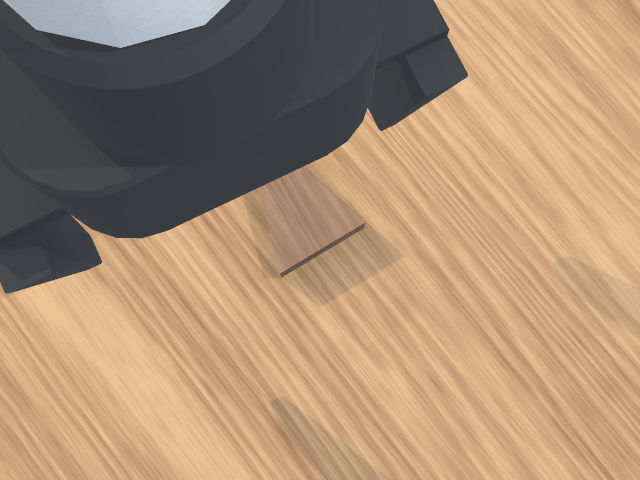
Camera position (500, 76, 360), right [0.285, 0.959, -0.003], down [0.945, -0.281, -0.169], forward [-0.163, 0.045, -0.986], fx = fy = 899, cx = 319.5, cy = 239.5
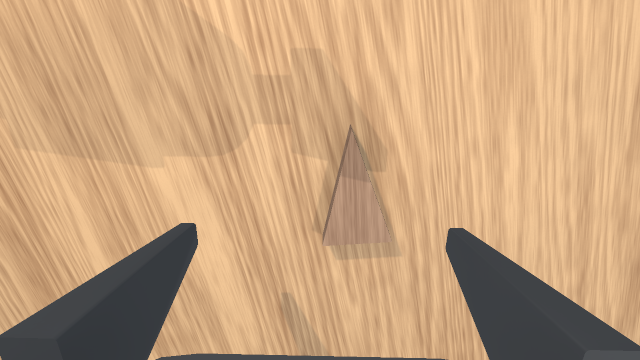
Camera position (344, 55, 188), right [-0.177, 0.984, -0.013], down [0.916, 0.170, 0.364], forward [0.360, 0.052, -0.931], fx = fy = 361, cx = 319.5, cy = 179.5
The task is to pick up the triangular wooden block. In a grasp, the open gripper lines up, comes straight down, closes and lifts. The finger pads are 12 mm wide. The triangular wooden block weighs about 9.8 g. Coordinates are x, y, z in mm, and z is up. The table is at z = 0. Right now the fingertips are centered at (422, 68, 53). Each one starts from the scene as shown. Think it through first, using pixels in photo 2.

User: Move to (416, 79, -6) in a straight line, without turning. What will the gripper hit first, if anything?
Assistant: Path of the gripper's tip: (321, 236) to (343, 177)
Height above the table: 53 mm to -6 mm
After 55 mm, a finger hits the table at (438, 176).
Answer: The table

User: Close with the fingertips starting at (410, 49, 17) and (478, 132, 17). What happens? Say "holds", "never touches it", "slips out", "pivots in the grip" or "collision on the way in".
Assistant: Open fingertips: (290, 174) and (412, 304)
Their height above the table: 17 mm
Way in: clear.
Between the pads: nothing. They close 4 mm short of it.
Answer: never touches it

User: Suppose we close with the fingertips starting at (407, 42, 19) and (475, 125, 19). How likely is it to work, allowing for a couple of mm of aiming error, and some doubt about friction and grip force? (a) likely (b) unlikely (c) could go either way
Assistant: Open fingertips: (276, 167) and (402, 301)
Their height above the table: 19 mm
Way in: clear.
Between the pads: nothing. They close 7 mm short of it.
Answer: b
